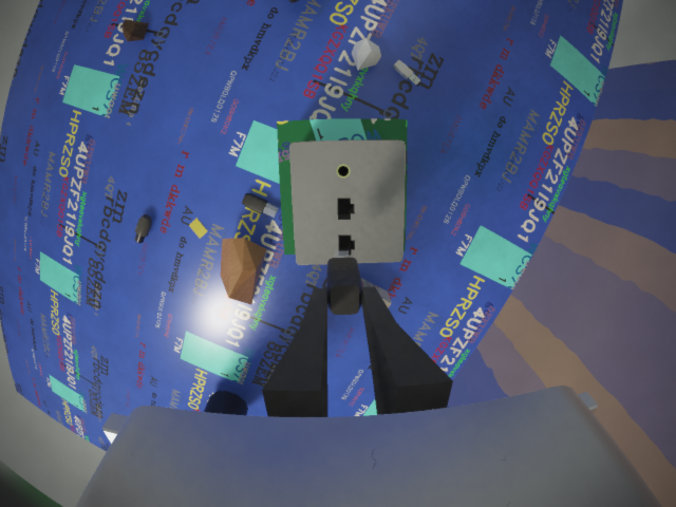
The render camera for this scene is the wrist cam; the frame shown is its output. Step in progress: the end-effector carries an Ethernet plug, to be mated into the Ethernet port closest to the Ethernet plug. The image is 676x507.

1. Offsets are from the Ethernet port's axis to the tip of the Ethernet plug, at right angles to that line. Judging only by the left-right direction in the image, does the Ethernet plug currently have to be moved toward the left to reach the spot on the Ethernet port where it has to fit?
No
